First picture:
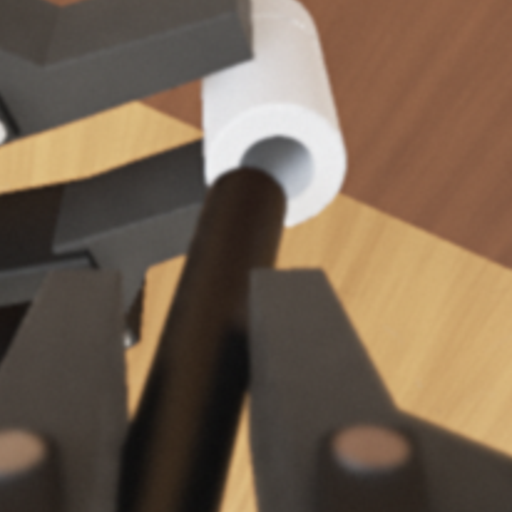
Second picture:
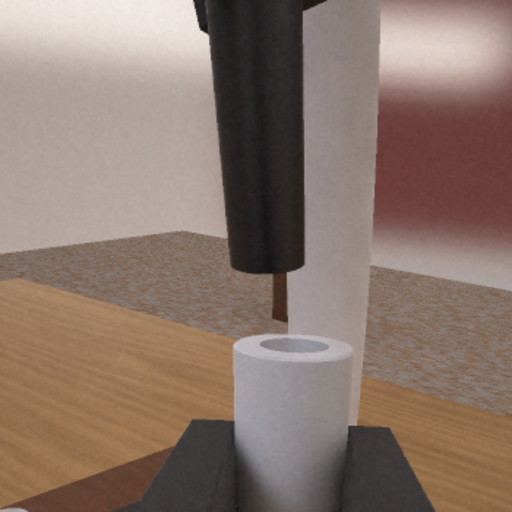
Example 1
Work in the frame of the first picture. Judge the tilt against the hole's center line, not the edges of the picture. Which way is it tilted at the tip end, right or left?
right
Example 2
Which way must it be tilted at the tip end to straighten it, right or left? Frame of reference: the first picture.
left
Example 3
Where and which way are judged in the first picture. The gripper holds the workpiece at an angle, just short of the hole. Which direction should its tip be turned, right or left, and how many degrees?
Left, 12 degrees
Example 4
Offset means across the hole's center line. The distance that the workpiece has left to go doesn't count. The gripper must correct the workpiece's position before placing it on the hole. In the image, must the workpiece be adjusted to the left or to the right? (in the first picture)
To the right
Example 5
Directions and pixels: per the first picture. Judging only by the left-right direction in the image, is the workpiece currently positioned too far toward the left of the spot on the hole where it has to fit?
Yes
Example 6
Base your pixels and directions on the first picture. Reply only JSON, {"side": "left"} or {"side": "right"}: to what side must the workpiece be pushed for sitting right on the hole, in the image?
{"side": "right"}
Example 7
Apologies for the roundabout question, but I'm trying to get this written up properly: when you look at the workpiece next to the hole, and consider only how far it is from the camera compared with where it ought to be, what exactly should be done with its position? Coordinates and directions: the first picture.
Move it farther from the camera
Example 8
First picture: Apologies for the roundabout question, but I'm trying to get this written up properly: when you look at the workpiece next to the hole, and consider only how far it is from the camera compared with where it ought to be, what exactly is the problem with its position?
It's too close to the camera
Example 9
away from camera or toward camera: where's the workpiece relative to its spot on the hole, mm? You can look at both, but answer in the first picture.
toward camera, 3.4 mm
